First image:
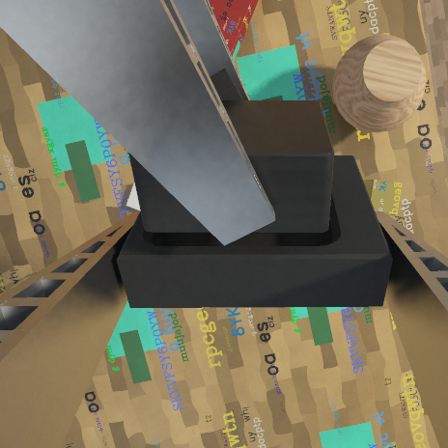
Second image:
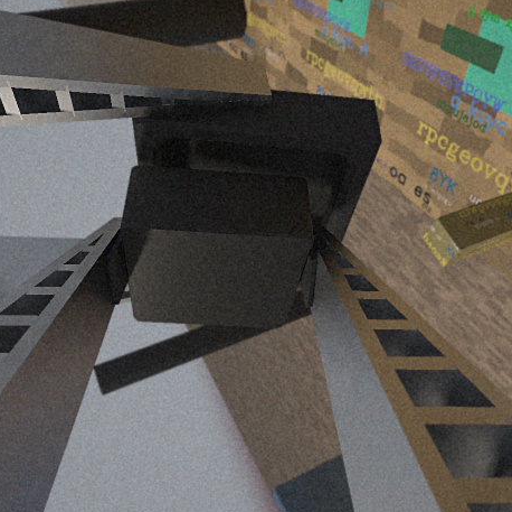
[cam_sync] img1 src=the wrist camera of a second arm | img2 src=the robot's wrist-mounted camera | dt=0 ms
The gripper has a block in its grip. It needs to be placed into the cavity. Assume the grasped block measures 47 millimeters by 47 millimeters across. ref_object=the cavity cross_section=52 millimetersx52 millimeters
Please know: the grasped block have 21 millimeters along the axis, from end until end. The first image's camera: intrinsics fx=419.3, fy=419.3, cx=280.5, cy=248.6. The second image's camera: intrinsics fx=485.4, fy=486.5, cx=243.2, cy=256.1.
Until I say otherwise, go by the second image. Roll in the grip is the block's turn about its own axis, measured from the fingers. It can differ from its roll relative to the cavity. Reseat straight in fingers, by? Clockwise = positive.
-4.3°
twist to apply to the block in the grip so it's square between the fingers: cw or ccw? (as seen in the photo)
ccw
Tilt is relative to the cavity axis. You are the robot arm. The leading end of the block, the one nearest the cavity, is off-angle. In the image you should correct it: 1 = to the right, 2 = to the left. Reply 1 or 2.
1
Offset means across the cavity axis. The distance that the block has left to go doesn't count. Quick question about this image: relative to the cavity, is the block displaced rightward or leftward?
It's displaced leftward.
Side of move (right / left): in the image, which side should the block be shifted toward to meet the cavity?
Right
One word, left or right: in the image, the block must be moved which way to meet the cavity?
right
